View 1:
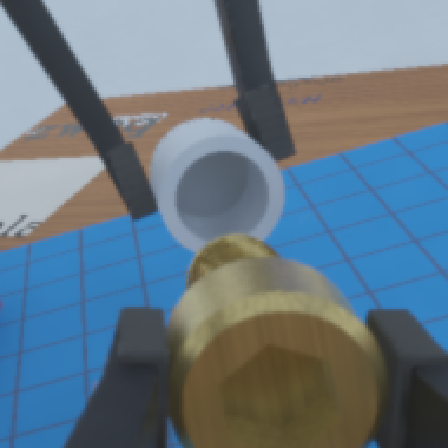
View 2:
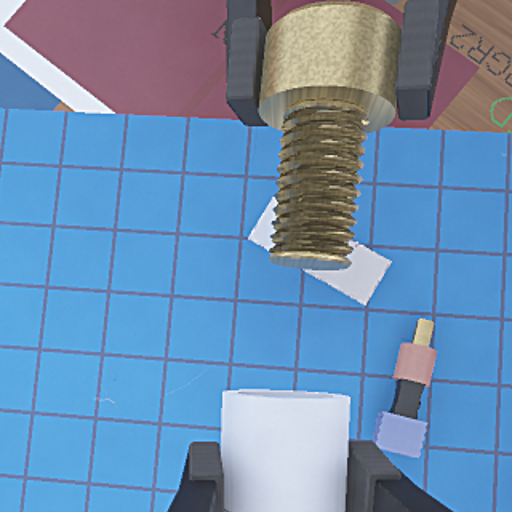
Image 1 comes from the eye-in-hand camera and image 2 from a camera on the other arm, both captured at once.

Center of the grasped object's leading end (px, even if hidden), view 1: [235, 280]
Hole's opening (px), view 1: [222, 197]
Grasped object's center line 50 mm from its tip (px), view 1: [277, 395]
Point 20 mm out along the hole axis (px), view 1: [239, 219]
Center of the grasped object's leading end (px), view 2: [309, 264]
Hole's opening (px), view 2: [285, 394]
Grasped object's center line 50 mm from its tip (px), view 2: [332, 44]
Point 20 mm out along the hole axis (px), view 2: [288, 304]
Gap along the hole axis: 30.2 mm
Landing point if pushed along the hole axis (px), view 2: [304, 392]
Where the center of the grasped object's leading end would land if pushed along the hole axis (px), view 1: [210, 238]

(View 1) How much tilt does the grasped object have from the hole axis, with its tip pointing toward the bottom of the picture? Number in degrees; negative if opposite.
0

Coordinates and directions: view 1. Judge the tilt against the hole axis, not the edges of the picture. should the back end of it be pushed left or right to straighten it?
right

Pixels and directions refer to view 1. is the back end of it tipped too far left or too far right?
left

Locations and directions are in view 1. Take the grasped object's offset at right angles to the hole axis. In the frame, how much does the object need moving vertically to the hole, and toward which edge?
9.5 mm, toward the top edge

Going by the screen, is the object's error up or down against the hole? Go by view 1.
The error is down on the screen.
